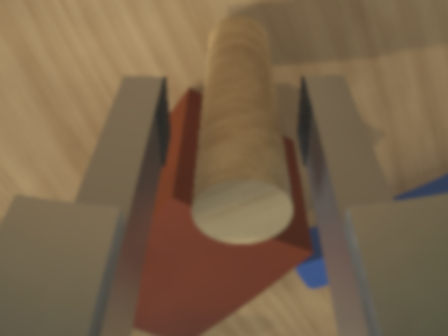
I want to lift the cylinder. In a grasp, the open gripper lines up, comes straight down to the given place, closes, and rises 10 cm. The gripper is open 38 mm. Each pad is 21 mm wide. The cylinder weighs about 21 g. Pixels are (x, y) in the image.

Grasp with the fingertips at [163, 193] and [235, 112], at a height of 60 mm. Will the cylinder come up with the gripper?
No.
